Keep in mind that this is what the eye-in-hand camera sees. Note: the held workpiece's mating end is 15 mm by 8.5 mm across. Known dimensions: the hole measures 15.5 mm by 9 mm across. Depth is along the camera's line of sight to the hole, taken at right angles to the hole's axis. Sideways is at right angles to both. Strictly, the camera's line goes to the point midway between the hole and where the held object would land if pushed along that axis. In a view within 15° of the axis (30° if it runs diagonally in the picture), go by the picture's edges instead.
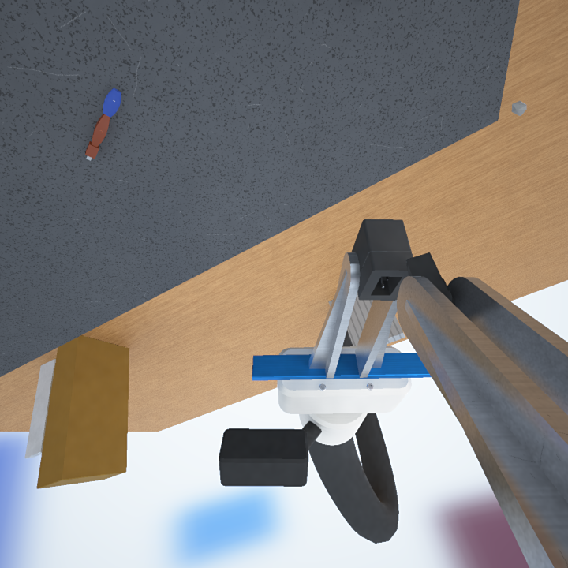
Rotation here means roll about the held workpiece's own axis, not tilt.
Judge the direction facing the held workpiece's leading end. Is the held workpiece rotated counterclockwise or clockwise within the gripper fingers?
Clockwise
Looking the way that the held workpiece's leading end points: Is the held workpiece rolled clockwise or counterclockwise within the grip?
Counterclockwise
